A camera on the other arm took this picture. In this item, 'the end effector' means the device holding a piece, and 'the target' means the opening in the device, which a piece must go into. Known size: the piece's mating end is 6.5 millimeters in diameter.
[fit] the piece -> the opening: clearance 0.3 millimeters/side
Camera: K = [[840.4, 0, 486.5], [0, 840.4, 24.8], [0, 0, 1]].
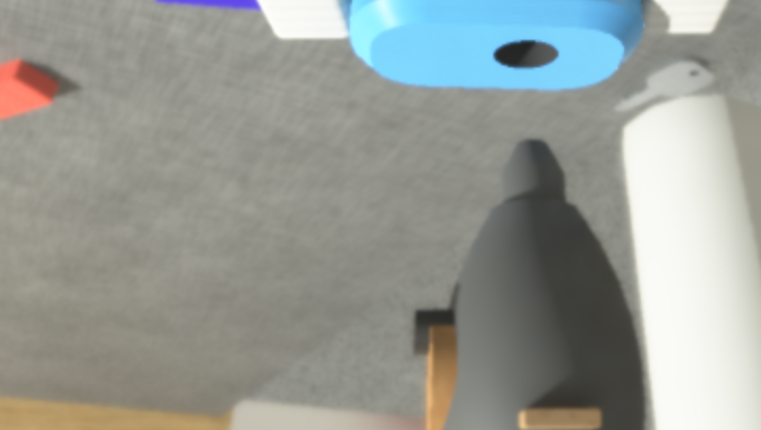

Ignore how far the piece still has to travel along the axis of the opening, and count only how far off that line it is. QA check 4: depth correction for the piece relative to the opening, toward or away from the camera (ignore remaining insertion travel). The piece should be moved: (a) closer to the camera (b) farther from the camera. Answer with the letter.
b

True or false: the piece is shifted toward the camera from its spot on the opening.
True

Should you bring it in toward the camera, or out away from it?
Out away from it
